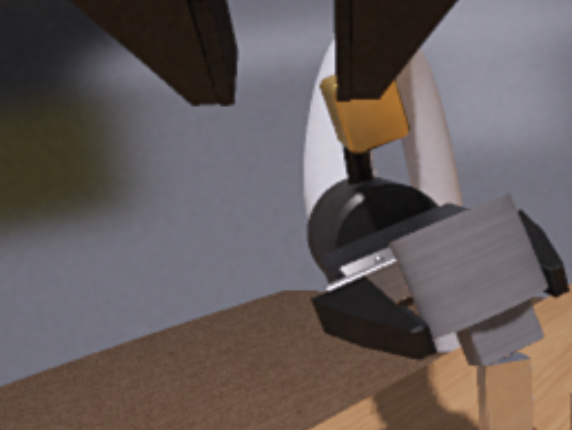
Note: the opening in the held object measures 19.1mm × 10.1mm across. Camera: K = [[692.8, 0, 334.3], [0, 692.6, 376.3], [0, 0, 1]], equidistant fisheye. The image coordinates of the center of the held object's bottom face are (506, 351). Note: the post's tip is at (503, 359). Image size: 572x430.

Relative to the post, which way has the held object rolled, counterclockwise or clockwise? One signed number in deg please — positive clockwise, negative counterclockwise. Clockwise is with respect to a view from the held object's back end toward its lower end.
-2.5
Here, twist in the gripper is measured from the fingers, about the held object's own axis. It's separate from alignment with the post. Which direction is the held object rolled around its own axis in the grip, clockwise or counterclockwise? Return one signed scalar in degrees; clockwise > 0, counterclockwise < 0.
-2.5
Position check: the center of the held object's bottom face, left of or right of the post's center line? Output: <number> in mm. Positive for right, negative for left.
1.3
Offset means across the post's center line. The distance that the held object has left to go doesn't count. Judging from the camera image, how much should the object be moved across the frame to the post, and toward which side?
1.3 mm toward the left
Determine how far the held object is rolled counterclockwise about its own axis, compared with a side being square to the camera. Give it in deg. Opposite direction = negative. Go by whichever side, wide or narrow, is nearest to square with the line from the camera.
20.6
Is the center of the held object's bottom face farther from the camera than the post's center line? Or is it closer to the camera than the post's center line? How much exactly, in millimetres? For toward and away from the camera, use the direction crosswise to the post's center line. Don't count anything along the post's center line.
Unclear from this view: probably between 9.0 mm closer and 3.0 mm farther. A closer look or another angle would help.
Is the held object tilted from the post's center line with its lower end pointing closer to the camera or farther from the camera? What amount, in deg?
closer, 5.1°
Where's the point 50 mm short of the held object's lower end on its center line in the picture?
(452, 221)
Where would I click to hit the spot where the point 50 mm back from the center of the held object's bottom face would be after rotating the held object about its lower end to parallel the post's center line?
(496, 211)
